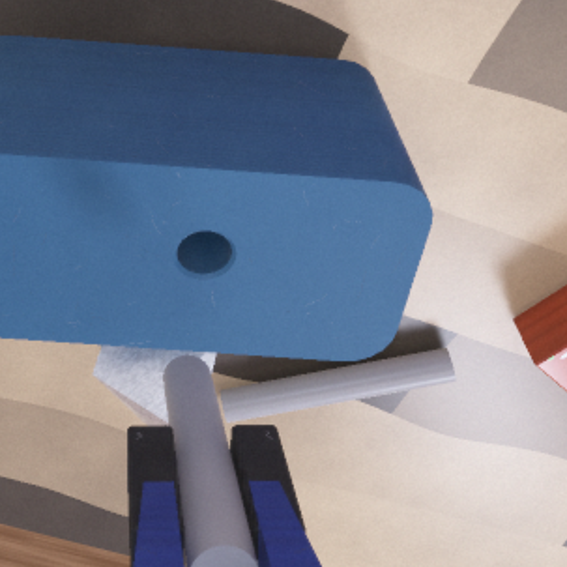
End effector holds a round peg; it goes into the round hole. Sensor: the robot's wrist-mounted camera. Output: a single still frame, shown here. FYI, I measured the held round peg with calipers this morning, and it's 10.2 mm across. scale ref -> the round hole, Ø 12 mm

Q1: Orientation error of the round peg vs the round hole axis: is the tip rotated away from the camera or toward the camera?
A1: Away

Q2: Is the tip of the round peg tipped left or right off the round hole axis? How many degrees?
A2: 3 degrees left

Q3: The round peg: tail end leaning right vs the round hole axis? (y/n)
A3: Yes

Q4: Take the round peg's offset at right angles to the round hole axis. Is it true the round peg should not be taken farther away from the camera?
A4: Yes

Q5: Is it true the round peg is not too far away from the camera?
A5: No
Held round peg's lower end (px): [187, 377]
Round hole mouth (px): [204, 255]
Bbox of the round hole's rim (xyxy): [177, 233, 232, 276]
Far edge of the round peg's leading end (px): [190, 400]
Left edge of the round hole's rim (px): [177, 257]
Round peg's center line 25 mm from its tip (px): [197, 433]
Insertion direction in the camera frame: [0.02, -0.55, 0.84]
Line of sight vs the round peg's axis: 24 degrees
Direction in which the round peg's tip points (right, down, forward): [0.03, -0.20, 0.98]
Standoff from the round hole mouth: 21 mm
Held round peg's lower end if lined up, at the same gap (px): [212, 320]
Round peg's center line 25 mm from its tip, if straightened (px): [195, 474]
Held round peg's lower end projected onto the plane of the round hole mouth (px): [181, 310]
